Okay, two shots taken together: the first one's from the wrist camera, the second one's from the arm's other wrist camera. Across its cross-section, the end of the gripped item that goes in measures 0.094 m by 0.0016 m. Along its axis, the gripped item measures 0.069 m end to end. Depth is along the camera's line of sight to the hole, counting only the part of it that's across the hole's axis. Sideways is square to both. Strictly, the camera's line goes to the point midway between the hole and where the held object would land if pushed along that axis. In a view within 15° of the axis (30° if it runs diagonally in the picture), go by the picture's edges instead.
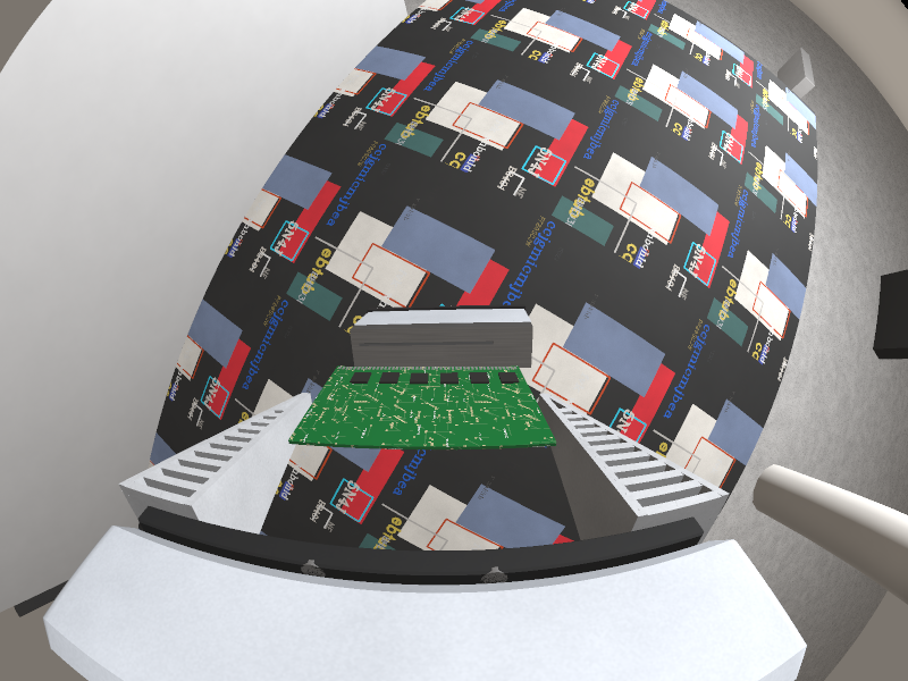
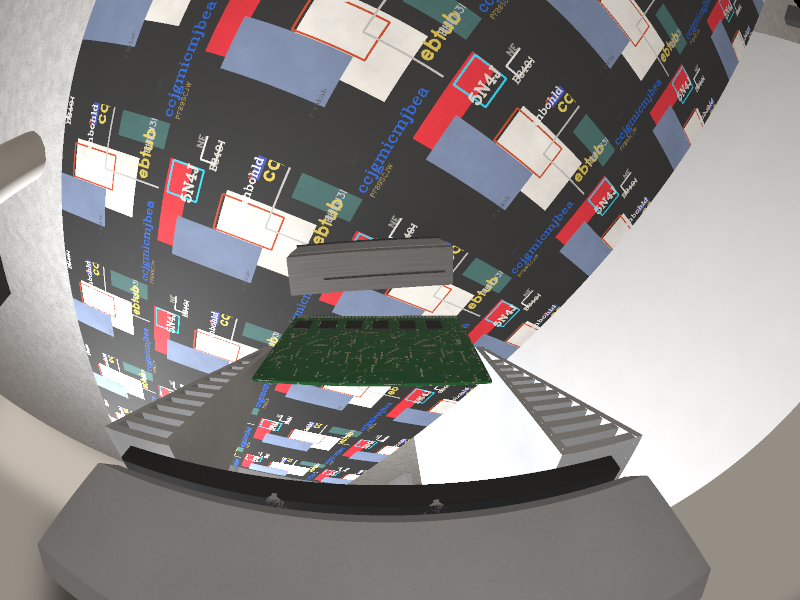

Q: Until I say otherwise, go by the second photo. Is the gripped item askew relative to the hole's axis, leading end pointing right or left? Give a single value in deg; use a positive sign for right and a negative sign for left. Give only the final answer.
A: 5
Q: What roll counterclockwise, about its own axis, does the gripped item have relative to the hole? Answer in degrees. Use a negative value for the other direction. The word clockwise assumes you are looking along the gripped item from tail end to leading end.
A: -2
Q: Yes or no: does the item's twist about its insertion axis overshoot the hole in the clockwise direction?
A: Yes
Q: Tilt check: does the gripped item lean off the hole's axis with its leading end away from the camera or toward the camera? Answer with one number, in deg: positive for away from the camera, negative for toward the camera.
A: 1
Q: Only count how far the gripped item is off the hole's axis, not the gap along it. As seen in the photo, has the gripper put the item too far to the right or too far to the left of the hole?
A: It has put it too far to the left.
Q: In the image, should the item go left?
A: No
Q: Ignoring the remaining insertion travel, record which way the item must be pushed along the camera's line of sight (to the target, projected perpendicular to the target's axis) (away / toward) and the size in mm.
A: Toward, 6.8 mm
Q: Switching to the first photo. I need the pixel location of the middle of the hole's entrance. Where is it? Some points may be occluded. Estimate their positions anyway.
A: (424, 343)
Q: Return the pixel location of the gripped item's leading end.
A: (427, 367)
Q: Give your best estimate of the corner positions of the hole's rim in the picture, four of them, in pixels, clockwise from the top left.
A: (361, 343), (490, 341), (490, 344), (361, 345)
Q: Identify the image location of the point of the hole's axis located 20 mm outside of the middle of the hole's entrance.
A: (419, 353)
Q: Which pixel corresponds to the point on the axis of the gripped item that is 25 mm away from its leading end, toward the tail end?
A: (424, 389)
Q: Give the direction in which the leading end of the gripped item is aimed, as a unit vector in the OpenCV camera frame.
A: [-0.02, -0.33, 0.94]
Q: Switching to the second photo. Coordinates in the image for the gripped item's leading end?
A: (376, 316)
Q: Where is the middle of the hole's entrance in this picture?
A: (385, 274)
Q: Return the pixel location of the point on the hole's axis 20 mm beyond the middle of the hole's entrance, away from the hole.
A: (387, 281)
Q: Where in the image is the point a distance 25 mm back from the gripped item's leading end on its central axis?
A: (374, 335)
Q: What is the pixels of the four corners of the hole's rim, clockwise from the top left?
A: (325, 277), (443, 269), (443, 272), (326, 280)
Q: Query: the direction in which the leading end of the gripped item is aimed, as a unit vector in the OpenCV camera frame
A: [-0.02, -0.33, 0.94]
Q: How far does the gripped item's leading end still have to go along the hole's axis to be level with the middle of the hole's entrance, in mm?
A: 64.3 mm
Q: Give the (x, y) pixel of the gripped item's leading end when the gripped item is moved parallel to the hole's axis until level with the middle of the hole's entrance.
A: (371, 286)
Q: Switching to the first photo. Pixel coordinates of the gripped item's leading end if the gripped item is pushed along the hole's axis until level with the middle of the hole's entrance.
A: (439, 331)
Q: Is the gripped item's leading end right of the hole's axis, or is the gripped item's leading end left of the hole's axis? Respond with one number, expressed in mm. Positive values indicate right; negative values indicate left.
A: 6.6
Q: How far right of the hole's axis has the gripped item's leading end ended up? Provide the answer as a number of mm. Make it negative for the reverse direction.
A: 6.6
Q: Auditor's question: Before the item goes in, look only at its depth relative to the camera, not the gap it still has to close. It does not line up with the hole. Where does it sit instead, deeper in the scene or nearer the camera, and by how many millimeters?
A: Nearer the camera, 12.1 mm
